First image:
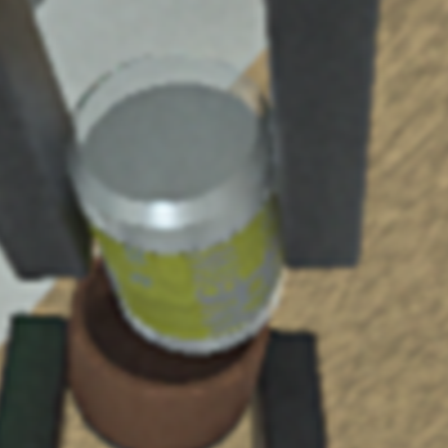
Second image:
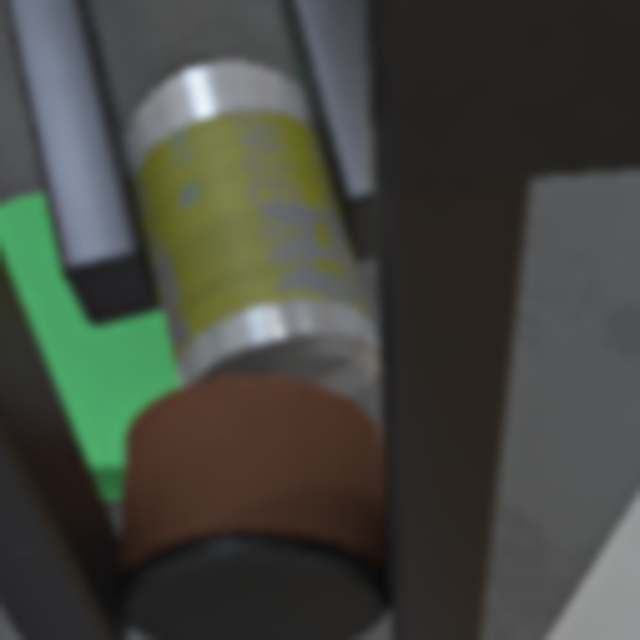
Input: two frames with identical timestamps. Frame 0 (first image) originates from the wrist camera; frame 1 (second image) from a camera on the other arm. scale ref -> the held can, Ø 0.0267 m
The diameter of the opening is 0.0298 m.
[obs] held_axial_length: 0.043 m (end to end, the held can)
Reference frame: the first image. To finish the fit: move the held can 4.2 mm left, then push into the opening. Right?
No. Swing the held can's tail end 10° right and 12° away from the camera, pivoting on its leading end. Then make that move, and slide it straight in.

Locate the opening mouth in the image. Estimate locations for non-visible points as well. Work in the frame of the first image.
x=171, y=308

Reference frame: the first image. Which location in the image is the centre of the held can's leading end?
x=202, y=280

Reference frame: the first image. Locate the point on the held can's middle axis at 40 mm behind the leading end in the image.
x=169, y=138

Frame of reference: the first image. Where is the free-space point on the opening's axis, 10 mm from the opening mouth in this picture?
x=176, y=271

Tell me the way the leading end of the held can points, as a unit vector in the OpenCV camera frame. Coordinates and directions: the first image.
[0.04, 0.46, 0.89]

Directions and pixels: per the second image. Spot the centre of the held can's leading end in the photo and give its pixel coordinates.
x=285, y=396

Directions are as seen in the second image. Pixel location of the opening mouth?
x=253, y=446

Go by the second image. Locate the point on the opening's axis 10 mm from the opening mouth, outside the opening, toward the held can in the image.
x=253, y=381

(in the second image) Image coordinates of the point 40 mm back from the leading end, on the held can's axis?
x=219, y=137

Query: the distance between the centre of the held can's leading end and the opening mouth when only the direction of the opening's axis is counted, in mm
7.7 mm

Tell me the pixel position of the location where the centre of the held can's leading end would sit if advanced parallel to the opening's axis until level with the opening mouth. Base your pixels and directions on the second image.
x=286, y=446

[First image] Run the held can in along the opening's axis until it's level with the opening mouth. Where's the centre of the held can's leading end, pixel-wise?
x=197, y=307

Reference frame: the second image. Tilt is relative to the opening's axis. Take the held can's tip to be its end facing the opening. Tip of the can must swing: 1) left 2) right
1

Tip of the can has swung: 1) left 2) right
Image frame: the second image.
2
